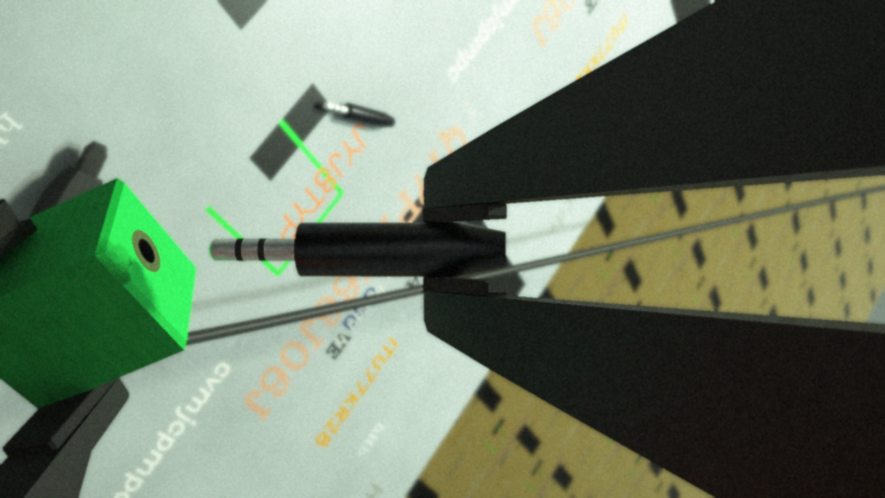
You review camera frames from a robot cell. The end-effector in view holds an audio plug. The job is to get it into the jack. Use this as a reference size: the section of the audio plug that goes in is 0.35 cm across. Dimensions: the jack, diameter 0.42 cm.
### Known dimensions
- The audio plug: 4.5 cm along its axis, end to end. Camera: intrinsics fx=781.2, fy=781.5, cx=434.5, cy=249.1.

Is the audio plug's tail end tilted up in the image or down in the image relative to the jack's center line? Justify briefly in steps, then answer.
Tip at (211, 249)
30 mm back along its center line: (405, 249)
If it were straight, that would be at (389, 172)
The difference has a component of 76.9 px down in the image
At about 6.7 px/mm, that's 76.9 / 6.7 = 11.5 mm
Its tail end leans asin(11.5 / 30) = 23° that way, so its tip points up in the image
Final answer: Down

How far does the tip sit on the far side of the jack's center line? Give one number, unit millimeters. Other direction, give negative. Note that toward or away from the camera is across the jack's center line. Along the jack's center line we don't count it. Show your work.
Tip at (211, 249), jack at (146, 251)
Gap along the axis ≈ 11.3 mm
Pushed straight in, it lands at (148, 277)
Its miss has a component of 10.0 px toward the camera
Scale that way ≈ 2.98 px/mm
Offset = 10.0 / 2.98 = 3.4 mm
Final answer: -3.4

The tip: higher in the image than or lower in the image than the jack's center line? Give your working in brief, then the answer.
Tip at (211, 249), jack at (146, 251)
Gap along the axis ≈ 11.3 mm
Pushed straight in, it lands at (148, 277)
Its miss has a component of 24.7 px down in the image
Scale that way ≈ 6.43 px/mm
Offset = 24.7 / 6.43 = 3.8 mm
Final answer: Lower
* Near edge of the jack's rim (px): (140, 253)
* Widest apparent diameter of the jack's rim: 27 px
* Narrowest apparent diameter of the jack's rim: 12 px
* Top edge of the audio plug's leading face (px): (211, 241)
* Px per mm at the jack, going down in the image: 6.4
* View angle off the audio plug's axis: 69°
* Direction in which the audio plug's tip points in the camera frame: [-1.00, 0.00, 0.09]
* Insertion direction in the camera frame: [-0.92, 0.38, 0.13]
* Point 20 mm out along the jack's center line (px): (258, 202)
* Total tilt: 23°
